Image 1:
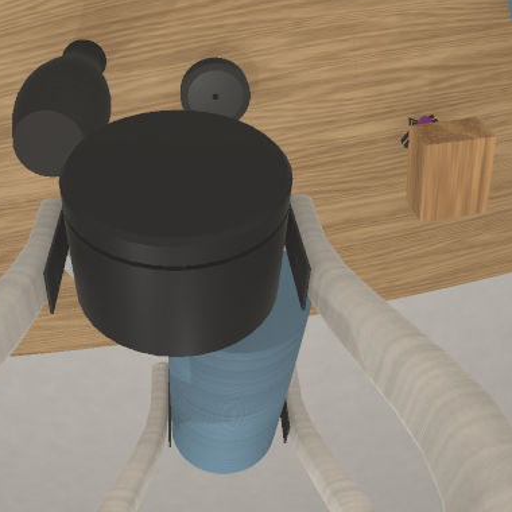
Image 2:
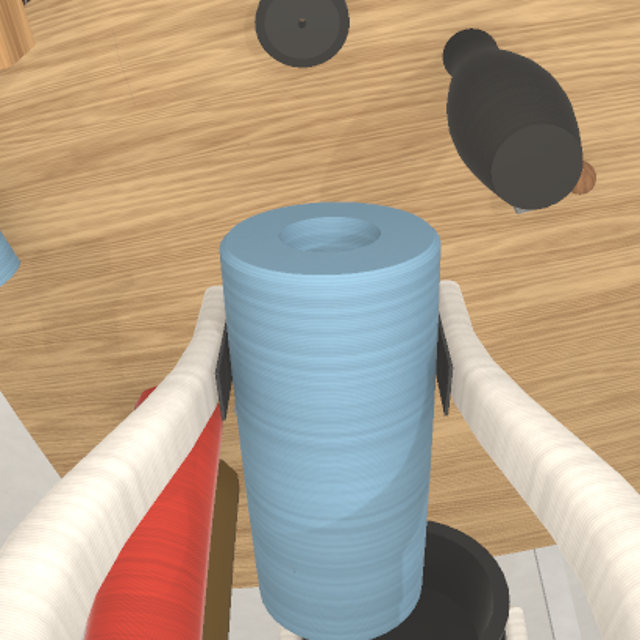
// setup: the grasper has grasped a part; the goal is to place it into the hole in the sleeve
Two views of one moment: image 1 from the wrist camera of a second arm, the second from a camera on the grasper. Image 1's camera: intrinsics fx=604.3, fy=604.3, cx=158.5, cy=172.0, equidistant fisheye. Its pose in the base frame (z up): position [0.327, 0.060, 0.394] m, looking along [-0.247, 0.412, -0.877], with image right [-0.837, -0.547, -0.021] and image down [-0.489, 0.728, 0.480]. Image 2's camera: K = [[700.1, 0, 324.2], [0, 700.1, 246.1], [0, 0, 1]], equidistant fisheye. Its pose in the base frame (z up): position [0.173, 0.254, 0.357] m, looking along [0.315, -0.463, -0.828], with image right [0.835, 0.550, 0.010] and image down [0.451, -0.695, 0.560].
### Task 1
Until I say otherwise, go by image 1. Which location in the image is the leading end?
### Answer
(238, 290)

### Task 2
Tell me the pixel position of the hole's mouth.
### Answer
(177, 277)

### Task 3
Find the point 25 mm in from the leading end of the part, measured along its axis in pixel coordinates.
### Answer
(233, 342)

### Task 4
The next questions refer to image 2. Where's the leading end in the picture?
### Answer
(340, 580)

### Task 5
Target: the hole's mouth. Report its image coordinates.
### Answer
(406, 595)

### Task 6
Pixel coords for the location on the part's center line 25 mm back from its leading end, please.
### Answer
(338, 503)

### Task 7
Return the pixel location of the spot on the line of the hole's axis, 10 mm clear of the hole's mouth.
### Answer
(409, 572)

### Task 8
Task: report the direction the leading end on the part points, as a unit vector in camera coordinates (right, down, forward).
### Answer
[0.03, 0.93, 0.36]

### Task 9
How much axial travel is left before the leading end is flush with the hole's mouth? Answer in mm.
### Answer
6 mm

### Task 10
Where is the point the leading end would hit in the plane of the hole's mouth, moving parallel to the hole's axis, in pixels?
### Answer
(340, 594)

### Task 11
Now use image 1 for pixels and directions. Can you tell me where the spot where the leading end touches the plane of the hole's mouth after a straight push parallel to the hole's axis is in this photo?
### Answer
(240, 273)

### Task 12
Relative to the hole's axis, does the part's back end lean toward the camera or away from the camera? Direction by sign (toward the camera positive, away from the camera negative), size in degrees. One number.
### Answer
-7

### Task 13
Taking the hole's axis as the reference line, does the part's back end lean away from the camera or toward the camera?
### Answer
Away

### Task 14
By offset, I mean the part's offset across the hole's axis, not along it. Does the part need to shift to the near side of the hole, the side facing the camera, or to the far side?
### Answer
near

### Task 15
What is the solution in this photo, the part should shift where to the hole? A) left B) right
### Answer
A

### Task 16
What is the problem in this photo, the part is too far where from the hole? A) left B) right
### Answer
B

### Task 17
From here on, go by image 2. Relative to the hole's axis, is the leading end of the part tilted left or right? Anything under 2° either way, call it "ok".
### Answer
ok

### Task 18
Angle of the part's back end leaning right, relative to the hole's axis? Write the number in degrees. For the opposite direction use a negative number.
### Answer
-1
